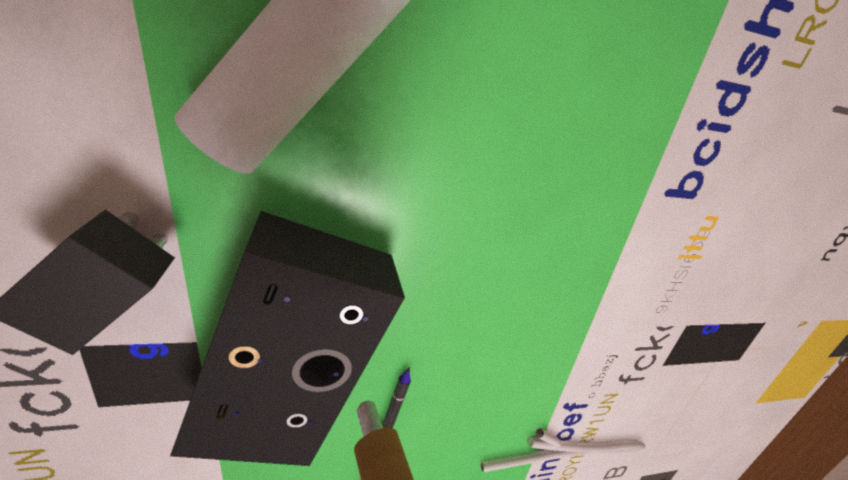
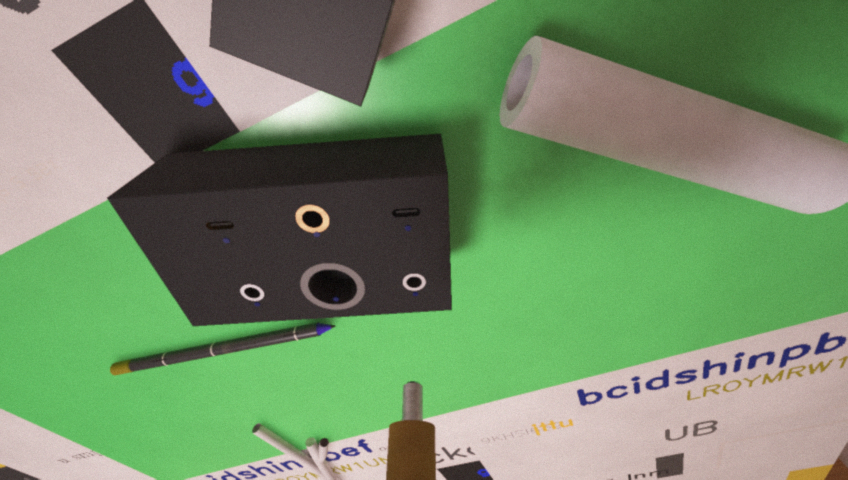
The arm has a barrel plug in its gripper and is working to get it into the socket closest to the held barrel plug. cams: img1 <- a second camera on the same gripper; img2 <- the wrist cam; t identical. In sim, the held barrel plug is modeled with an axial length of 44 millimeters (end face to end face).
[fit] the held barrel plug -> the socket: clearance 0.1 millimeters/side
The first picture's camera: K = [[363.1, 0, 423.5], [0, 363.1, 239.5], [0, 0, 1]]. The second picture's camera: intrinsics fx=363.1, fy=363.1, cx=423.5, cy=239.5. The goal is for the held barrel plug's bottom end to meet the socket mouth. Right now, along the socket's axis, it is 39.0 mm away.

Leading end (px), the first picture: (365, 404)
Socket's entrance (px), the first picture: (351, 314)
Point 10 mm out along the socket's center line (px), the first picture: (353, 333)
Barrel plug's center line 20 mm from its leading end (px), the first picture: (386, 477)
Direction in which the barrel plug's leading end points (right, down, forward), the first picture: [-0.38, -0.54, 0.75]
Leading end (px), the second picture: (412, 383)
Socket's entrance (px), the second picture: (414, 282)
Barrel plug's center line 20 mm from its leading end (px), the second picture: (411, 467)
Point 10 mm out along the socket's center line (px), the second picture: (414, 302)
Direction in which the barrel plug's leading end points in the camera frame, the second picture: [0.00, -0.74, 0.67]
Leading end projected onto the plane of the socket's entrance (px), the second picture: (413, 286)
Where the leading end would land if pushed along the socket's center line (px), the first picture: (355, 317)
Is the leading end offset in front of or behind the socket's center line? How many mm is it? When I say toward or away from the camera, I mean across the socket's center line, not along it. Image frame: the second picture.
Behind, 2.0 mm
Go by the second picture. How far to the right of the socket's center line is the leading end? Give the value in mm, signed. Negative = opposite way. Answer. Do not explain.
-0.4
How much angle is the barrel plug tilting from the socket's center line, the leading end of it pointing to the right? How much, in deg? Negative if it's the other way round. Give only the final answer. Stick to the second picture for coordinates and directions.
1
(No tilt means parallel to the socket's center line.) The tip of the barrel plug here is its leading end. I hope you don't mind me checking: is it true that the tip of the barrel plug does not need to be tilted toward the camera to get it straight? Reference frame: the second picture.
Yes
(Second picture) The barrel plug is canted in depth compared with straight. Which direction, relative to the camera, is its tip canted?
Toward the camera
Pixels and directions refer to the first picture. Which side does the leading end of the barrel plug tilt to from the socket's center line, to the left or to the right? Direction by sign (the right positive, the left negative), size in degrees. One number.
-9
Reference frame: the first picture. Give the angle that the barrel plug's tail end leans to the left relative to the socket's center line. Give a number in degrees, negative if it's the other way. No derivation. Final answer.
-9
